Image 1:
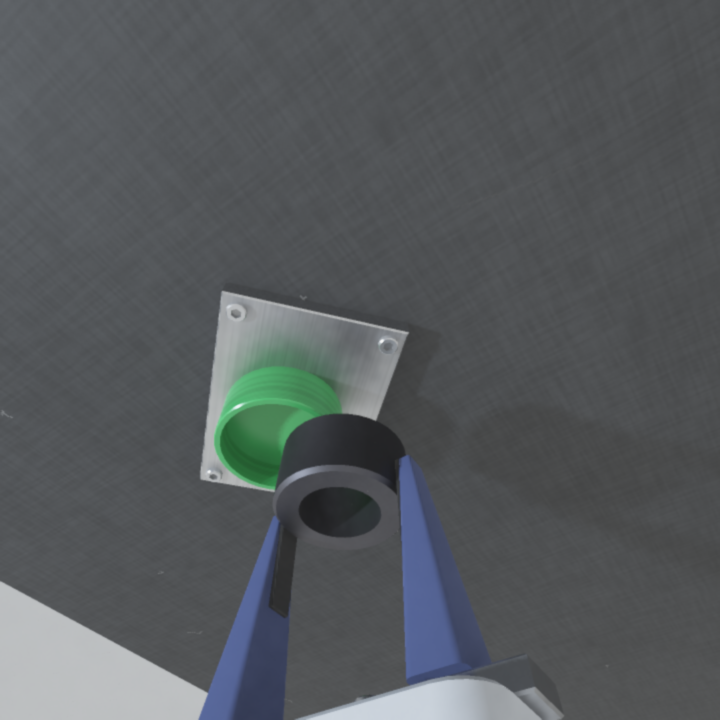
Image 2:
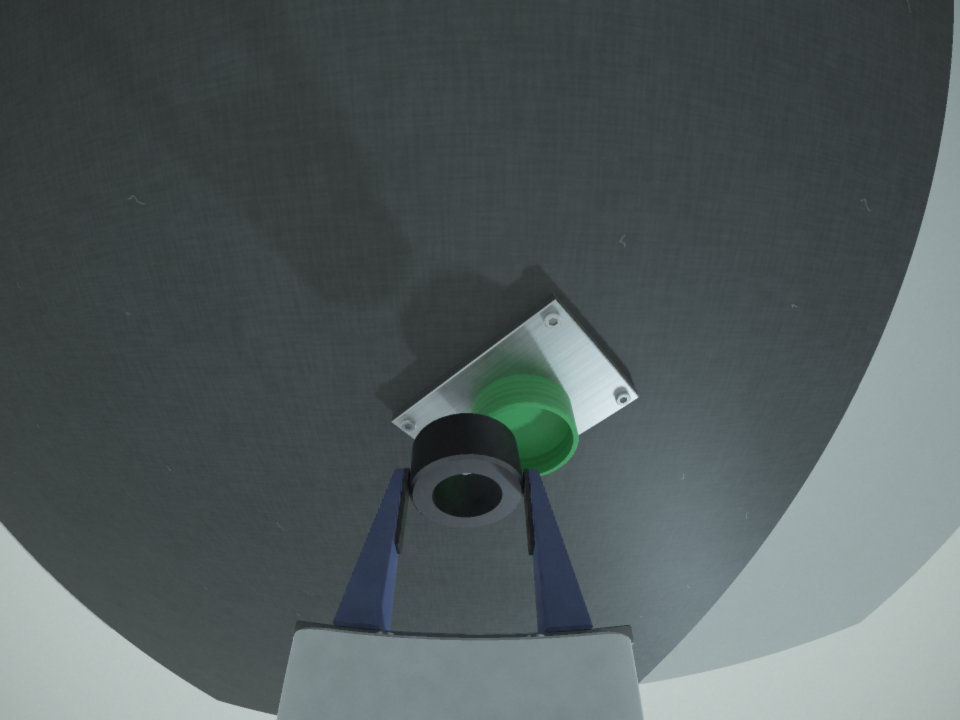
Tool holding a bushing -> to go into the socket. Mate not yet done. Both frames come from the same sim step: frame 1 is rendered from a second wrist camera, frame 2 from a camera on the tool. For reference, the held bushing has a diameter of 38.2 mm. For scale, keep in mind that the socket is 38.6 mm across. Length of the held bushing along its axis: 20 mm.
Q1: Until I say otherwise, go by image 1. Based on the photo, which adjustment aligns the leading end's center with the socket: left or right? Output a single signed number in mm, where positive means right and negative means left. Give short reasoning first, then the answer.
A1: Leading end at [344, 458], socket at [277, 448]
Gap along the axis ≈ 11.1 mm
Pushed straight in, it lands at [345, 433]
Its miss has a component of 65.8 px right
Scale that way ≈ 3.02 px/mm
Offset = 65.8 / 3.02 = 21.8 mm
Answer: -21.8

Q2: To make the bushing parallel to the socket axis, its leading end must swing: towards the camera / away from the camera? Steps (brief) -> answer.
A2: If it were straight, the bushing would be seen about 46° from end-on
It's seen about 48° from end-on
Its back end leans 48 - 46 = 2° away from the camera, so its leading end points towards the camera
Answer: Away

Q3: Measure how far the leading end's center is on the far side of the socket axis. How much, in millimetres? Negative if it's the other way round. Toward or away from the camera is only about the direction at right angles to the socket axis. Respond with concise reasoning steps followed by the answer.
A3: Image 1: leading end at [344, 458], socket at [277, 448]
Image 2: leading end at [464, 452], socket at [524, 444]
Let g be the gap along the axis, d the offset away from image 1's camera, and s the offset to the right in image 1
s ≈ 21.8 mm
In image 1 it looks -0.2 mm out along the axis: 0.71 g + 0.7 d - 0.06 s = -0.2
In image 2 it looks 0.9 mm out along the axis: 0.72 g - 0.46 d - 0.53 s = 0.9
Solving: g = 11.1 mm, d = -9.7 mm
Answer: -9.7

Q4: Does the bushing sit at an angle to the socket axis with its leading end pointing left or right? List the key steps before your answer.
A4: Leading end at [344, 458]
20 mm back along its center line: [339, 512]
If it were straight, that would be at [342, 510]
The difference has a component of 2.5 px left
At about 3.56 px/mm, that's 2.5 / 3.56 = 0.7 mm
Its back end leans asin(0.7 / 20) = 2° that way, so its leading end points right
Answer: Right
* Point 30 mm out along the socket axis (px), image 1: [264, 522]
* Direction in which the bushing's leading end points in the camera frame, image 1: [0.04, -0.61, 0.79]
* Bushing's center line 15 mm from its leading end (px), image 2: [466, 484]
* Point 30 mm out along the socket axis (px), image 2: [530, 505]
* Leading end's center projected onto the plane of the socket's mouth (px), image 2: [465, 431]
